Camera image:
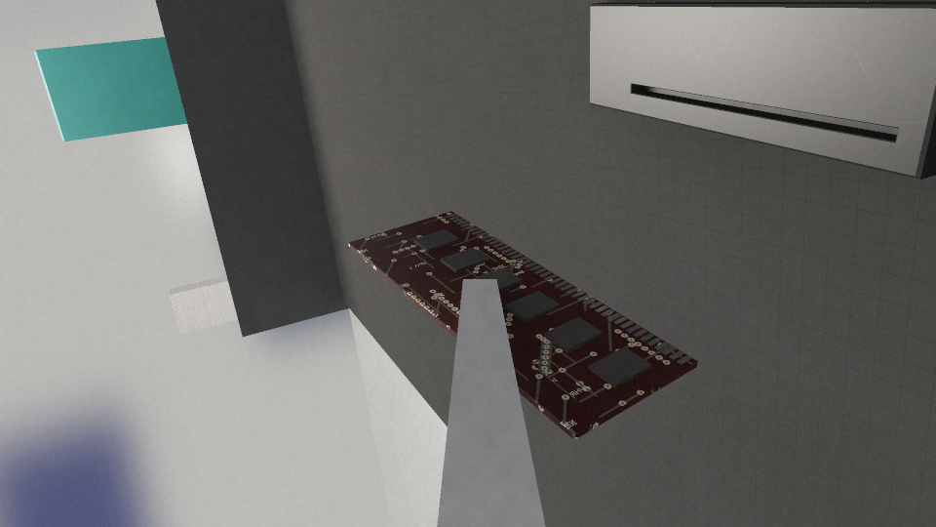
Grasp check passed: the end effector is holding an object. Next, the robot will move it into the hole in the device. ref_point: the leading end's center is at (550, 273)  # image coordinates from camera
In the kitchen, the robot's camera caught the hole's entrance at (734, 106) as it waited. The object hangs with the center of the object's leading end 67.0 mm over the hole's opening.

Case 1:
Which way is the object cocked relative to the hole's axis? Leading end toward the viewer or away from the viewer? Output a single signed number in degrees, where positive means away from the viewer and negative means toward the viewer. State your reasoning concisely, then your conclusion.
Leading end at (550, 273)
30 mm back along its center line: (457, 311)
If it were straight, that would be at (447, 303)
The difference has a component of 6.8 px toward the viewer
At about 1.38 px/mm, that's 6.8 / 1.38 = 4.9 mm
Its tail end leans asin(4.9 / 30) = 9° that way, so its leading end points away from the viewer
=> +9
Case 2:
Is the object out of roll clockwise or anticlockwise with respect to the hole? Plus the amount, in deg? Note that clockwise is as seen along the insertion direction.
7° clockwise
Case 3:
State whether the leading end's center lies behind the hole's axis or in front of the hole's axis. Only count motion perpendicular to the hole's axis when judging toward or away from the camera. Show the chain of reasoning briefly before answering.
Leading end at (550, 273), hole at (734, 106)
Gap along the axis ≈ 67.0 mm
Pushed straight in, it lands at (740, 220)
Its miss has a component of 18.6 px away from the viewer
Scale that way ≈ 2.64 px/mm
Offset = 18.6 / 2.64 = 7.0 mm
=> behind
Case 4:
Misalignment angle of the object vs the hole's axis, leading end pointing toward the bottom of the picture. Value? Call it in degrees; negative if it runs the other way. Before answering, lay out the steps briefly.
Leading end at (550, 273)
30 mm back along its center line: (457, 311)
If it were straight, that would be at (447, 303)
The difference has a component of 8.6 px toward the bottom of the picture
At about 4.08 px/mm, that's 8.6 / 4.08 = 2.1 mm
Its tail end leans asin(2.1 / 30) = 4° that way, so its leading end points toward the top of the picture
=> -4
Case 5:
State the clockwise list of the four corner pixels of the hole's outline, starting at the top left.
(632, 84), (893, 127), (890, 141), (632, 93)
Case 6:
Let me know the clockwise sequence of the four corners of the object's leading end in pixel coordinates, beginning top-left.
(456, 213), (689, 355), (688, 361), (456, 218)
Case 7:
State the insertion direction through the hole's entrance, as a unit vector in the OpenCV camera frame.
[0.90, -0.24, 0.36]
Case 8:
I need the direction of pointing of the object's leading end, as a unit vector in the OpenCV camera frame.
[0.81, -0.29, 0.50]
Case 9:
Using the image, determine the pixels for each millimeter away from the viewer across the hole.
2.8
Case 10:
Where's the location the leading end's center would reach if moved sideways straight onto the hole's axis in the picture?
(534, 146)
